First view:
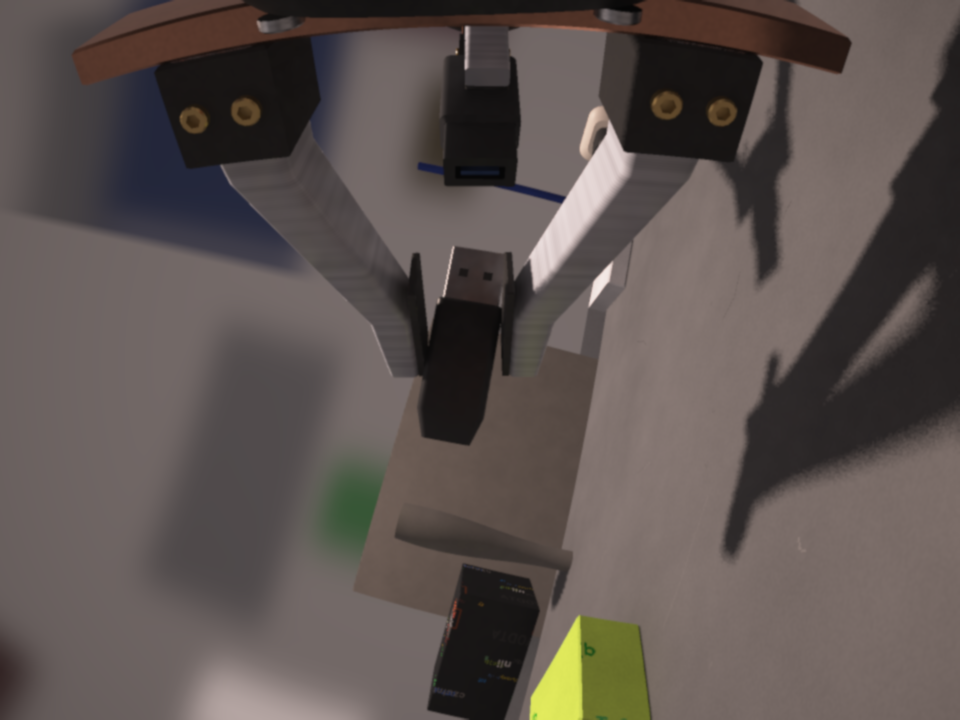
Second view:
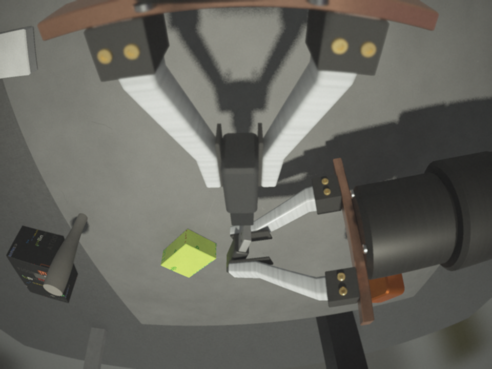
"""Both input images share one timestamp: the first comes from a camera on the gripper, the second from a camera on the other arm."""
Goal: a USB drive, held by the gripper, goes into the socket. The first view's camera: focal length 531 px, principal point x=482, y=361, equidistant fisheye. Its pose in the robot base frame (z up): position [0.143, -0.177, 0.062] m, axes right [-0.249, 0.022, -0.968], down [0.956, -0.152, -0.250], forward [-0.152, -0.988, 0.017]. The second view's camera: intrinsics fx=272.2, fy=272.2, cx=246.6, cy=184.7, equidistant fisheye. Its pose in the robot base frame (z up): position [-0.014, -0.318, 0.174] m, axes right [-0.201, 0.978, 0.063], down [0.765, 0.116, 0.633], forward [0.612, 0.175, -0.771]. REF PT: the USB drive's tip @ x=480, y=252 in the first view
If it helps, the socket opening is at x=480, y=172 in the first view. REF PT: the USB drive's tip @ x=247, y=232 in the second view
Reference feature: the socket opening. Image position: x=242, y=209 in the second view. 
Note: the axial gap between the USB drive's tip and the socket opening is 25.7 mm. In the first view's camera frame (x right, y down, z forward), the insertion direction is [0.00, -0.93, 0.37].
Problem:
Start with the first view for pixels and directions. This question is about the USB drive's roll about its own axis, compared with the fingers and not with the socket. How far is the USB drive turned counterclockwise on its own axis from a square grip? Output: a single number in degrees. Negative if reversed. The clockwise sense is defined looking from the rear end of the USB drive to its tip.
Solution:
2
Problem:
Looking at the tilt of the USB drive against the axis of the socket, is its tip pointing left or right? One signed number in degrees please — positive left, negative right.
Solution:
-10
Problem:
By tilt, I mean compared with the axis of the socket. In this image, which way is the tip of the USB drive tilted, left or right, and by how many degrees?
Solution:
Right, 10 degrees
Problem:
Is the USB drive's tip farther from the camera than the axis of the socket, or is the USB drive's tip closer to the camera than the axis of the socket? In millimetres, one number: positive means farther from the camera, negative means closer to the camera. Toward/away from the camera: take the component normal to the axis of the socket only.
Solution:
-2
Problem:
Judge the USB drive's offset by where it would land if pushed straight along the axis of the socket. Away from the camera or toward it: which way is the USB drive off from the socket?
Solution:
toward
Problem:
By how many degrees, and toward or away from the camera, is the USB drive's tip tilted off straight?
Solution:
17 degrees, toward the camera.
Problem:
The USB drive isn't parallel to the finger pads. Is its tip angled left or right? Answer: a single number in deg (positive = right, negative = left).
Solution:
10
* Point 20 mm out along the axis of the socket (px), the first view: x=480, y=237
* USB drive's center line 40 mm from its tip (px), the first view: x=447, y=432
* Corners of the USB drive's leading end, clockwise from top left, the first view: x=453, y=245, x=507, y=254, x=507, y=259, x=454, y=251
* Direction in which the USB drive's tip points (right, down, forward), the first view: [0.17, -0.98, 0.08]
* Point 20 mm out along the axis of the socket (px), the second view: x=243, y=227
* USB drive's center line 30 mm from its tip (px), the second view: x=235, y=258
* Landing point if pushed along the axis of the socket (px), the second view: x=247, y=209
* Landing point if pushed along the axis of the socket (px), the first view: x=480, y=166
